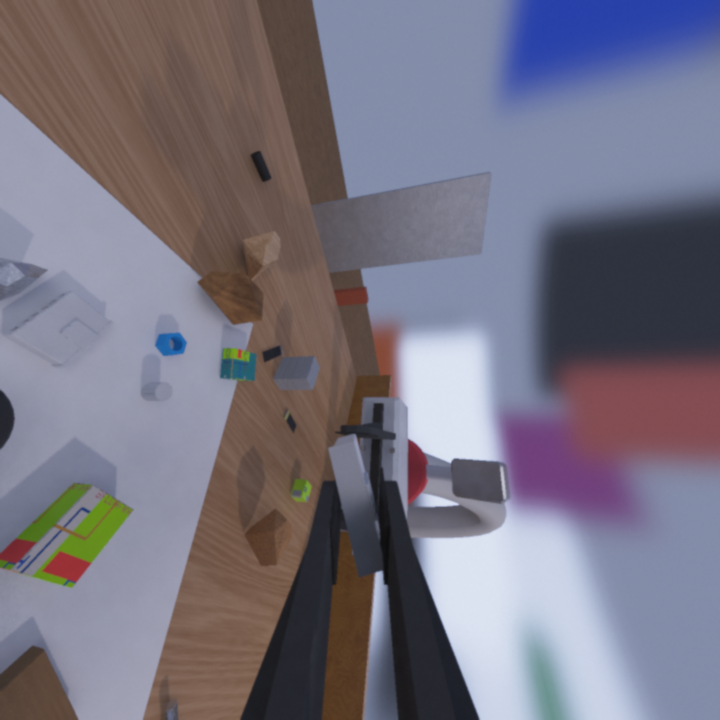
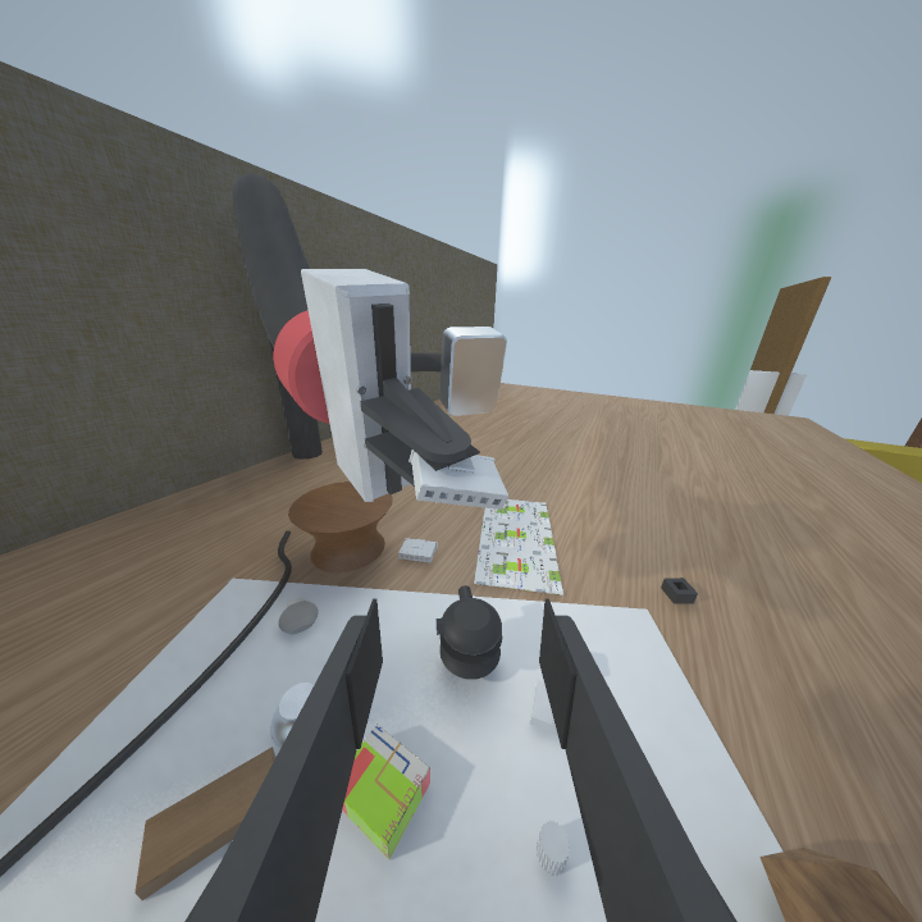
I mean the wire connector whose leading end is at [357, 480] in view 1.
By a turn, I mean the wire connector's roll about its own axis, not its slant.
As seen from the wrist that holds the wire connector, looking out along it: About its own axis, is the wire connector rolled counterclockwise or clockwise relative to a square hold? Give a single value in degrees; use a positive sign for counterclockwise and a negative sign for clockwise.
+15
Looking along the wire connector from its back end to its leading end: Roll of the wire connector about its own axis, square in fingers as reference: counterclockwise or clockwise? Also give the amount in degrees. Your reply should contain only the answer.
counterclockwise, 15°
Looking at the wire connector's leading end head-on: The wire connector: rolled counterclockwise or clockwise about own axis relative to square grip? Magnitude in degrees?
clockwise, 15°
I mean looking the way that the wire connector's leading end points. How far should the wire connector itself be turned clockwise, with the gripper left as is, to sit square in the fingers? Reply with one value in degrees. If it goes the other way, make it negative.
+15
